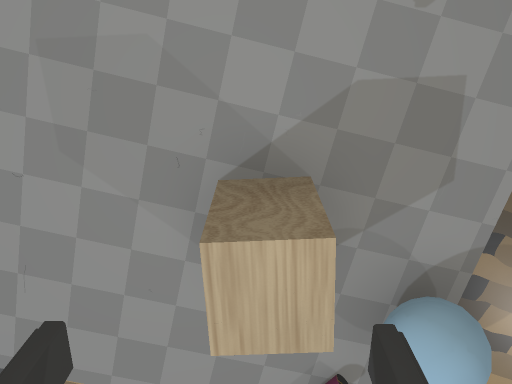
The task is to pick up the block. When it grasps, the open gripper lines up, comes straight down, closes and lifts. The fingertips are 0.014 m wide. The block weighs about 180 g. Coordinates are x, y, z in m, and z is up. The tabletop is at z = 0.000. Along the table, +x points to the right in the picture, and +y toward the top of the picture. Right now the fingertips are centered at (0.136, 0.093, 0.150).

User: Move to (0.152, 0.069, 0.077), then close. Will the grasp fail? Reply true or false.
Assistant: false

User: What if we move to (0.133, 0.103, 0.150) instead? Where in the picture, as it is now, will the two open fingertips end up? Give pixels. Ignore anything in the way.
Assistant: (53, 316) and (361, 319)

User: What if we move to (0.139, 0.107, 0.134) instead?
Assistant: (97, 275) and (372, 278)

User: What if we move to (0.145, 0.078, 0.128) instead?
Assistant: (130, 339) and (376, 341)

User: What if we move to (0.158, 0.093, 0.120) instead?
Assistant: (168, 287) and (410, 289)

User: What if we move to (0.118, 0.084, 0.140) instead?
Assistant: (30, 348) and (300, 351)

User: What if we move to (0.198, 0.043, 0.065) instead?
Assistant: (274, 313) and (437, 314)

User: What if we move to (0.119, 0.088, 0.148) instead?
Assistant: (17, 357) and (309, 359)
